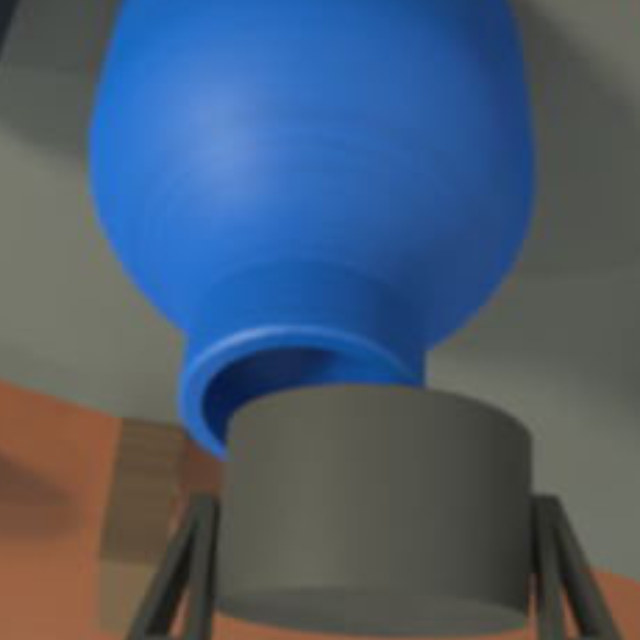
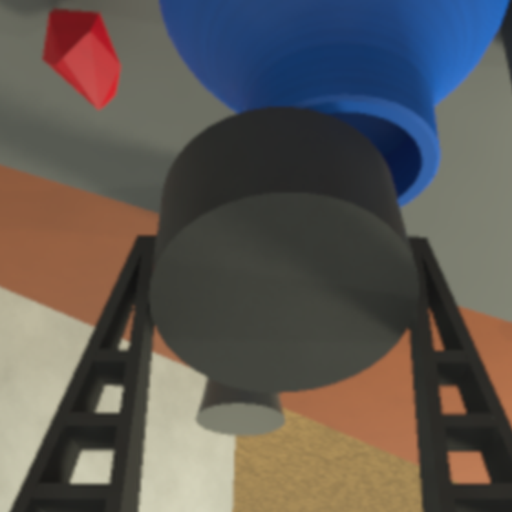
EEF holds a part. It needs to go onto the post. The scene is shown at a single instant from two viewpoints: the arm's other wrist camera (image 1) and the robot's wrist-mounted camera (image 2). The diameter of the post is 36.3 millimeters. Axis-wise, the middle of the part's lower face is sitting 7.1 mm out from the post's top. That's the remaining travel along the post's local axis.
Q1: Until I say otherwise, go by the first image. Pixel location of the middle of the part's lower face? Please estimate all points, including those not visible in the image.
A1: [380, 440]

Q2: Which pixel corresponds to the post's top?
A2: [303, 415]

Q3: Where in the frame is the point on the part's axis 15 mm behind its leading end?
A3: [375, 544]

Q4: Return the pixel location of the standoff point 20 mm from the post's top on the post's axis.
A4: [296, 531]

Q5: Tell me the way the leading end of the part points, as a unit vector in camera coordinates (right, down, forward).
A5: [0.05, -0.97, 0.24]

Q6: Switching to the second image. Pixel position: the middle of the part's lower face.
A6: [278, 210]

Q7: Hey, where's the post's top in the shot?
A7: [340, 168]

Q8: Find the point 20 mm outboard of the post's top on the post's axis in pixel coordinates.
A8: [345, 261]

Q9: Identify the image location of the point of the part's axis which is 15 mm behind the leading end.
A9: [282, 263]

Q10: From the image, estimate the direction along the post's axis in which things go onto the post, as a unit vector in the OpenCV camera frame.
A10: [0.00, -0.85, 0.53]

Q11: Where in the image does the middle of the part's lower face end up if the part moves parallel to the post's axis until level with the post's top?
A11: [279, 179]

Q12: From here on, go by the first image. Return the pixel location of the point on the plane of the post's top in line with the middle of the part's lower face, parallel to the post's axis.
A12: [380, 401]

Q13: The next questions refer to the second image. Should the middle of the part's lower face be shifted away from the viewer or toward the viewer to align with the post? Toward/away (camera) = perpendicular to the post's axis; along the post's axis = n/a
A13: toward

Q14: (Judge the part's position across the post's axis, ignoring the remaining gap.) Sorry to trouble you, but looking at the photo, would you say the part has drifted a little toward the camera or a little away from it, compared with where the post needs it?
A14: away

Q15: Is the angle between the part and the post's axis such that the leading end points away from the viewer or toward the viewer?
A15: away

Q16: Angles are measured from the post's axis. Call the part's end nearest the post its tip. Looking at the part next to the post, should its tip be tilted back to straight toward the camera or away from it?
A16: Its tip should be tilted back toward the camera.

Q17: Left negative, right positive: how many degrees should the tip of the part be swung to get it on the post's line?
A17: 3°

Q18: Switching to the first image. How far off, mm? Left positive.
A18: -11.2 mm

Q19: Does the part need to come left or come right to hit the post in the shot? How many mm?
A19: Left, 11.2 mm
